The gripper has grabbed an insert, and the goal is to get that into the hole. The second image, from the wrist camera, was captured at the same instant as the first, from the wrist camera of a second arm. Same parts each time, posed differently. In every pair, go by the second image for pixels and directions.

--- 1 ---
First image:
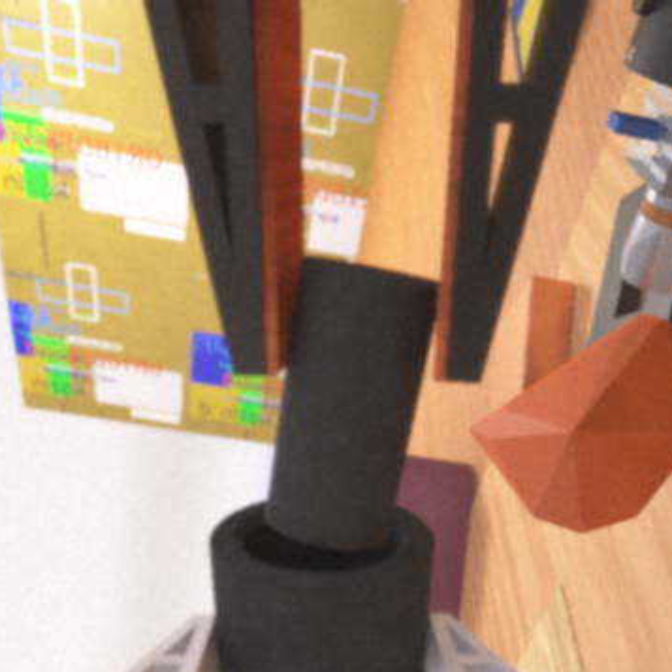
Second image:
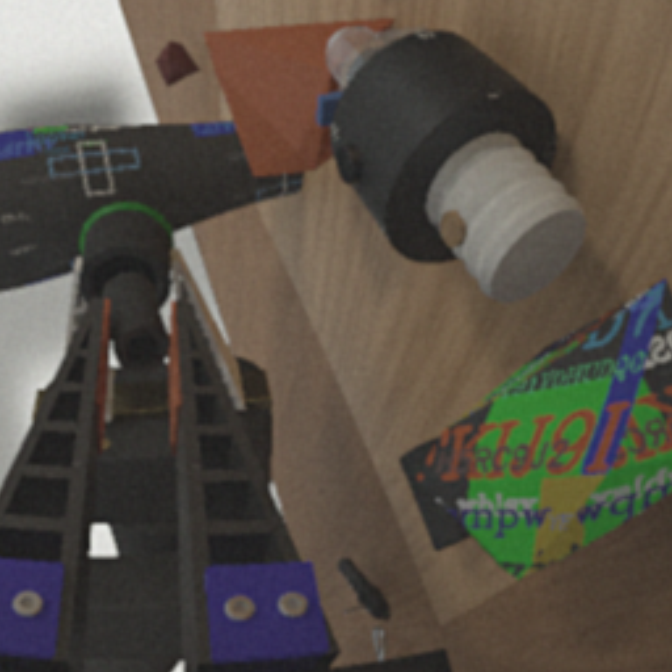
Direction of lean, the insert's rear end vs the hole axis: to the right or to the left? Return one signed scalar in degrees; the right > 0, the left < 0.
9

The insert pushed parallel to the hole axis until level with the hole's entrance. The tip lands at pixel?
[128, 291]

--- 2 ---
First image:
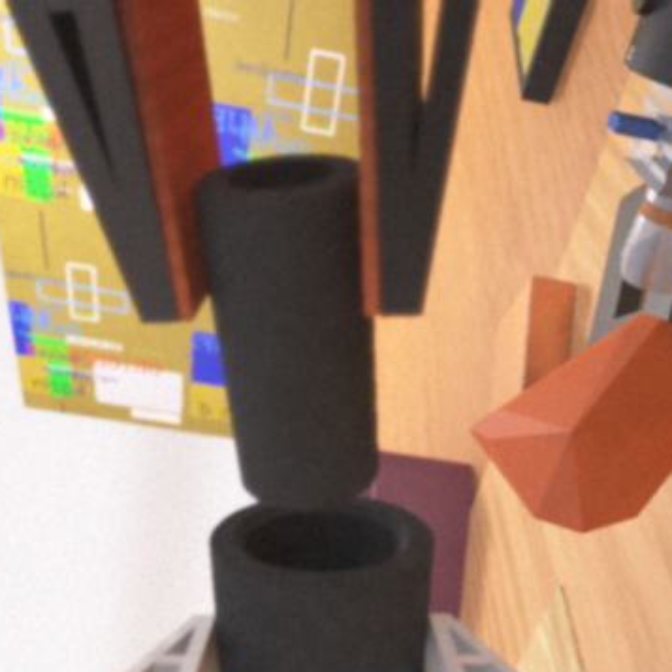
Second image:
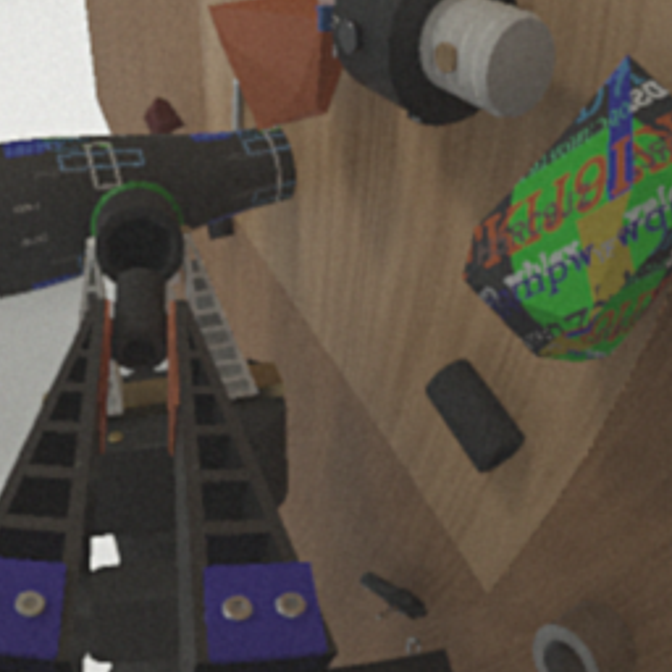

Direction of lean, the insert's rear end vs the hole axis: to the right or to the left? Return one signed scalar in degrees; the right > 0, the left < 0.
-4

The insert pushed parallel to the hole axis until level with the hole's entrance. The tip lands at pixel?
[139, 274]
